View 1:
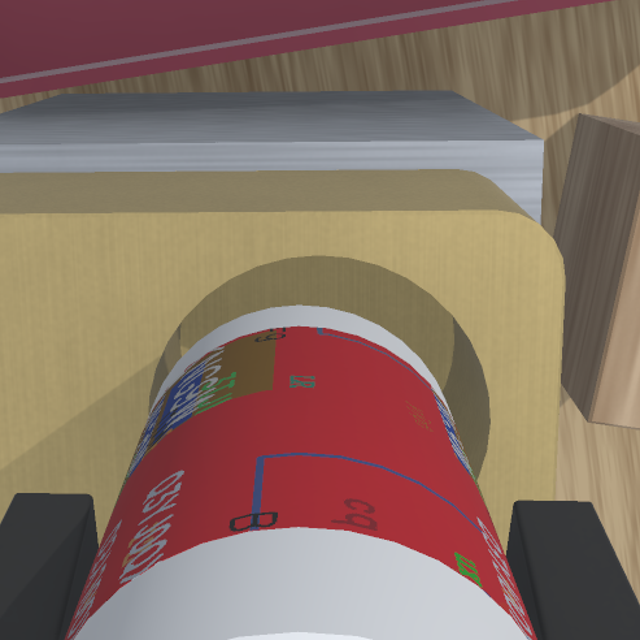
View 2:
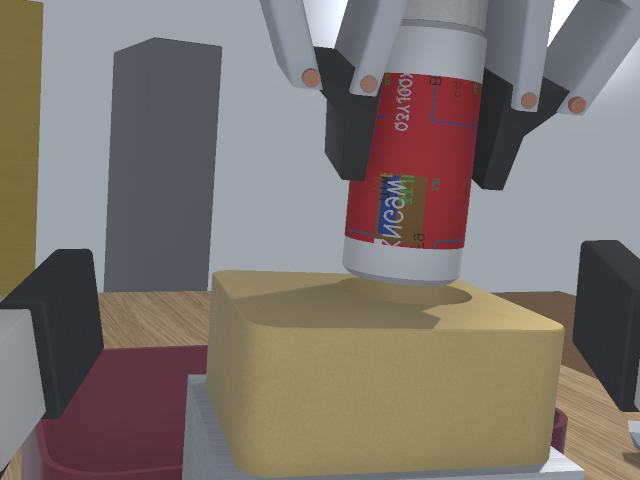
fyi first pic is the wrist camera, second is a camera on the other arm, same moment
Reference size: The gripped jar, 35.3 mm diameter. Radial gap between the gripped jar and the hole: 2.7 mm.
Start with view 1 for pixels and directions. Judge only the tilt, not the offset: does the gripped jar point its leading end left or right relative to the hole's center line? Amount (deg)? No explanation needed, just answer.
0°
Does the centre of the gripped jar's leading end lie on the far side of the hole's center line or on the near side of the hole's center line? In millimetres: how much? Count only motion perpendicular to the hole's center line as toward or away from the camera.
1.4 mm to the far side
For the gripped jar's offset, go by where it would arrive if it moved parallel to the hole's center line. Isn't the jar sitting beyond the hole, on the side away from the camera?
Yes
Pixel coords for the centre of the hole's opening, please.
(318, 423)
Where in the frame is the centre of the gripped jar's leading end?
(300, 449)
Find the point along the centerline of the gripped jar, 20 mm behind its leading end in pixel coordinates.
(300, 525)
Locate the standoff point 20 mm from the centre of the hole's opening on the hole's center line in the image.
(320, 492)
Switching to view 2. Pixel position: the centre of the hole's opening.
(403, 289)
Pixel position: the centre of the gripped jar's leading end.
(400, 275)
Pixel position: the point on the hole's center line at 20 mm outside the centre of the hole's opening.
(410, 224)
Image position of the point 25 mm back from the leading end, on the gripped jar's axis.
(408, 191)
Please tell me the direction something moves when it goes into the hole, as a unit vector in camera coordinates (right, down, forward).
[-0.08, 0.99, 0.13]
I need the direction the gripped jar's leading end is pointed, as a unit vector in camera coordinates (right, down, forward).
[-0.09, 0.99, 0.13]
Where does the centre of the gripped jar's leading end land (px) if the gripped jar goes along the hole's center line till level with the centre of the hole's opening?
(398, 290)
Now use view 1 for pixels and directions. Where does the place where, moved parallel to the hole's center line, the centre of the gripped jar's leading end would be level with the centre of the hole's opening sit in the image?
(300, 434)
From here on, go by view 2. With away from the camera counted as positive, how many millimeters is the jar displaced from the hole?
-2.2 mm
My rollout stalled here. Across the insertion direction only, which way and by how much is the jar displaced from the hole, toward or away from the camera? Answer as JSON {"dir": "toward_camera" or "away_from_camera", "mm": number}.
{"dir": "toward_camera", "mm": 2.2}
